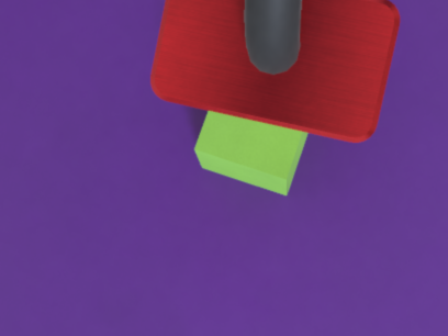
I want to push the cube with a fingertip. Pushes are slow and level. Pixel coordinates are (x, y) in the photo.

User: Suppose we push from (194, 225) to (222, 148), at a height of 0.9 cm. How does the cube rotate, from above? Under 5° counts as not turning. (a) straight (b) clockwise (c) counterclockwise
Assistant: b
